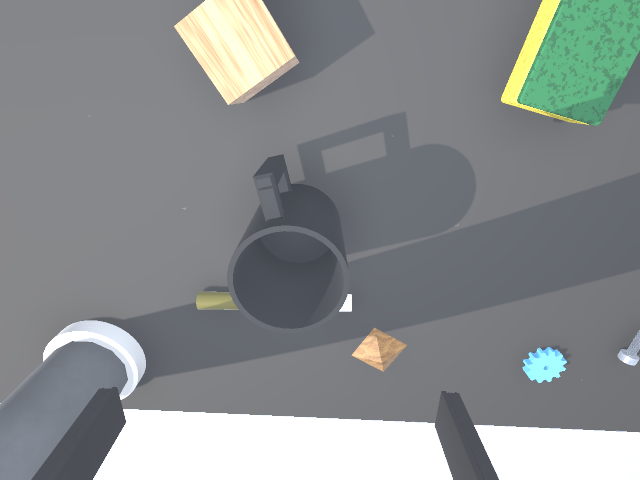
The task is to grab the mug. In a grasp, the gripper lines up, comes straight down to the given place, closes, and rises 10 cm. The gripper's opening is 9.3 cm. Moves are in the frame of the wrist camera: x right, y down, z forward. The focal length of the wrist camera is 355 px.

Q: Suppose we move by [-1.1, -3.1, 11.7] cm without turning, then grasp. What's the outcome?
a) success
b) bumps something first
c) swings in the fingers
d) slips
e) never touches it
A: a
